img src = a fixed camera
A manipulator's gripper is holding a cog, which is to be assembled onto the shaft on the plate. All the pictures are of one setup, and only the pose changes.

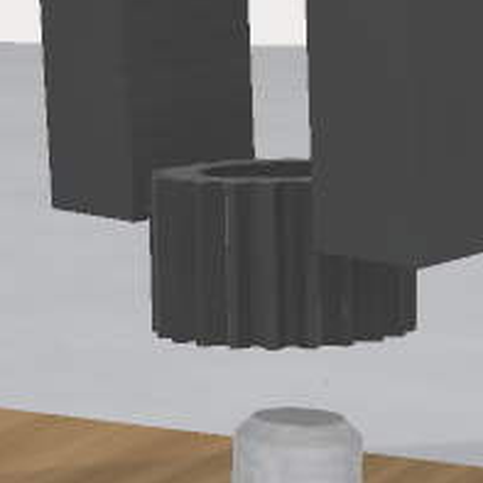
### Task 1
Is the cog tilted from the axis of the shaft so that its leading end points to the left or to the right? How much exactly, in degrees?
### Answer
Right, 3°
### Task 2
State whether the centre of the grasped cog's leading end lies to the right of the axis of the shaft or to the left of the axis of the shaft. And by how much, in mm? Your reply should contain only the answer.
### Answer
Left, 2 mm
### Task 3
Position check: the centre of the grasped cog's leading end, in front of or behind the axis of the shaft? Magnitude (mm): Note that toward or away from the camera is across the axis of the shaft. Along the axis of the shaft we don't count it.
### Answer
Behind, 2 mm
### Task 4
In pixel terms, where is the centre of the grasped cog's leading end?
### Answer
(283, 328)
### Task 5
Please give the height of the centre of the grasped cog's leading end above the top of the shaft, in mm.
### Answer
9 mm

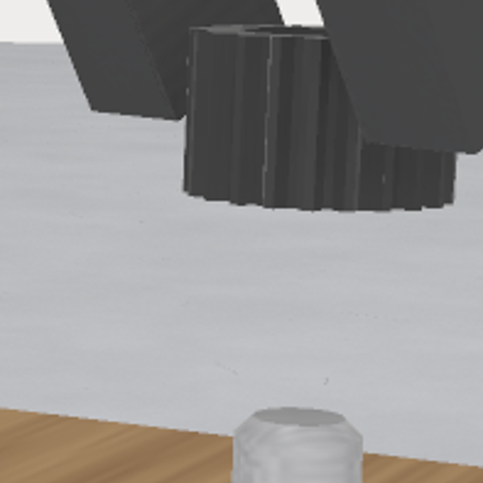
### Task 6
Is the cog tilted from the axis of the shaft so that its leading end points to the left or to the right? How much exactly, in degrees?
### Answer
0°
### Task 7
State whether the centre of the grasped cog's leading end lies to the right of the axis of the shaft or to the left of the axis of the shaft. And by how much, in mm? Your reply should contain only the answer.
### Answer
Right, 1 mm
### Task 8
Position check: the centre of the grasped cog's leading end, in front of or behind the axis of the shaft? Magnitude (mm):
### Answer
In front, 2 mm
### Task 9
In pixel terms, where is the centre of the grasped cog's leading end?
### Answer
(317, 195)
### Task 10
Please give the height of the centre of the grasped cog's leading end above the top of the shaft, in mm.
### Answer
24 mm

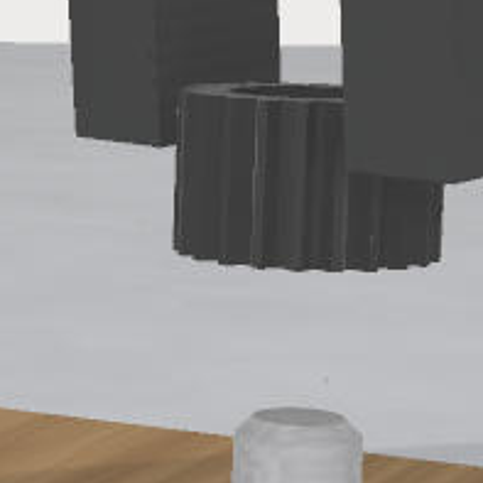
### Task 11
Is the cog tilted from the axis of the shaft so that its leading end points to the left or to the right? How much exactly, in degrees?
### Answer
0°
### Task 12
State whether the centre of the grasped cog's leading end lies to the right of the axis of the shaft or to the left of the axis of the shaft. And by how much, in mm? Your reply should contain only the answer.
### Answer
0 mm
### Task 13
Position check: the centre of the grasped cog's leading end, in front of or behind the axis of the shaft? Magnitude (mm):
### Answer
0 mm
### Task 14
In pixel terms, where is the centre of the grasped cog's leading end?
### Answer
(305, 253)
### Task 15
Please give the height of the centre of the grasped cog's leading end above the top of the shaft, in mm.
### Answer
18 mm

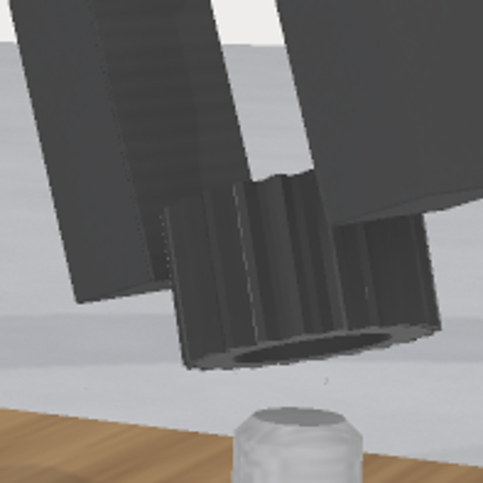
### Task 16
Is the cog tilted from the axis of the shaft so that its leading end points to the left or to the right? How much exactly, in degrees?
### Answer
Right, 11°
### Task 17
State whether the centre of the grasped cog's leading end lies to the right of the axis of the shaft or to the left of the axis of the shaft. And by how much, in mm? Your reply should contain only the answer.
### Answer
Right, 1 mm
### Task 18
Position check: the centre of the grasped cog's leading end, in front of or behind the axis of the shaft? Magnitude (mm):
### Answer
Behind, 5 mm
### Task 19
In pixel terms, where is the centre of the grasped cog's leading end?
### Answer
(311, 348)
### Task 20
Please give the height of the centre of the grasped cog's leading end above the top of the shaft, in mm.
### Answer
7 mm

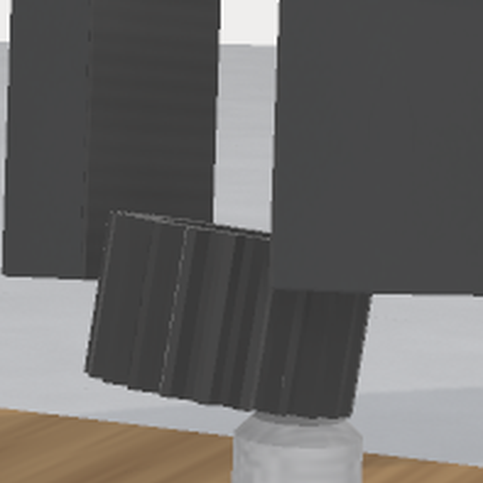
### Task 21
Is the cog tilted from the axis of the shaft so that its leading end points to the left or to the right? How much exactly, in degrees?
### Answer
Left, 7°
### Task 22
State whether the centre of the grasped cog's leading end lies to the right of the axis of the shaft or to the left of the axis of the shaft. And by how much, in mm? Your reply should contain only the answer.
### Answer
Left, 9 mm
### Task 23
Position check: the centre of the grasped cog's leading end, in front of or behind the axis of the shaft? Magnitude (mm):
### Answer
In front, 8 mm
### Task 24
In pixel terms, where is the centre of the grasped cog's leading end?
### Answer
(217, 393)
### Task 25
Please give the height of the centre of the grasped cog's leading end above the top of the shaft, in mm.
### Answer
4 mm

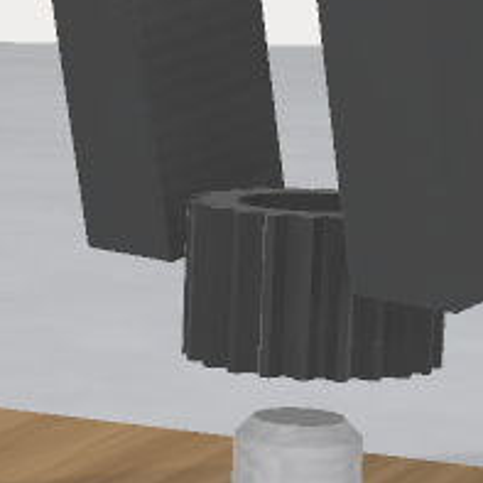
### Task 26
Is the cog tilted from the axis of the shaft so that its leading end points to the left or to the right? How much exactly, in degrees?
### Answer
0°
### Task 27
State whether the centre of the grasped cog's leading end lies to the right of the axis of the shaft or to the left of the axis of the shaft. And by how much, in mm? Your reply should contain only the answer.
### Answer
Right, 1 mm
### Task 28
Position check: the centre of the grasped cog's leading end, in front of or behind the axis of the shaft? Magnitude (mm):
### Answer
Behind, 6 mm
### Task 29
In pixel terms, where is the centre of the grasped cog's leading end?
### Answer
(311, 357)
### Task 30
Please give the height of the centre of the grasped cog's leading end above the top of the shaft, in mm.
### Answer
5 mm

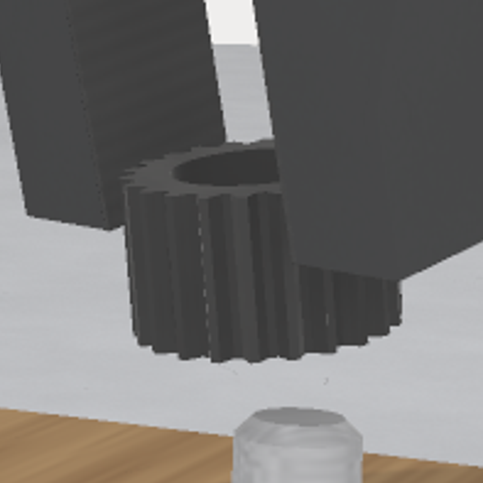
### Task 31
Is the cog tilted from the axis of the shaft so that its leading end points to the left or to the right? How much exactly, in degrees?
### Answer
Right, 6°
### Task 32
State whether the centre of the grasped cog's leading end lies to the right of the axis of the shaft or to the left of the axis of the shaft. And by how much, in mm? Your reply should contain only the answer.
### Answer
Left, 4 mm
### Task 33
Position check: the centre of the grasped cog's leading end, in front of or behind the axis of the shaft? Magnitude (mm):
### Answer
In front, 4 mm
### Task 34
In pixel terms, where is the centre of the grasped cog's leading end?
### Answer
(266, 324)
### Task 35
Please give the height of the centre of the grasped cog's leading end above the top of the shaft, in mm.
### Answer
11 mm

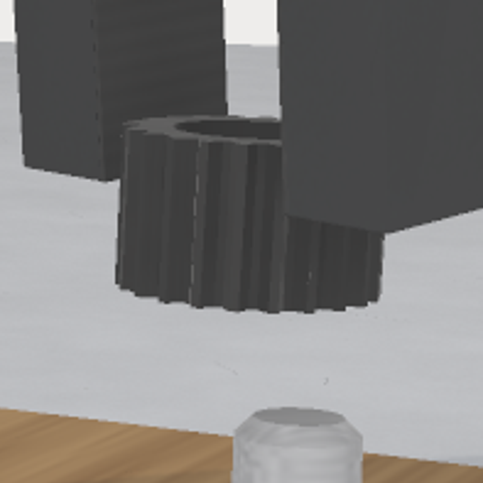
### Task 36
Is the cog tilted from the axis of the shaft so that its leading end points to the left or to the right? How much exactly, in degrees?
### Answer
Left, 1°
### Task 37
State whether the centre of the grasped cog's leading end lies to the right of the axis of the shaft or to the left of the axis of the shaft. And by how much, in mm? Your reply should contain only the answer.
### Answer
Left, 6 mm
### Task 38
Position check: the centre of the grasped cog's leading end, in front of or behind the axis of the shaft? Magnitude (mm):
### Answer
0 mm
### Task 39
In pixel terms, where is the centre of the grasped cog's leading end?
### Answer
(246, 289)
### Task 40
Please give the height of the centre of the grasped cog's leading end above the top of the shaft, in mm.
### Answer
14 mm
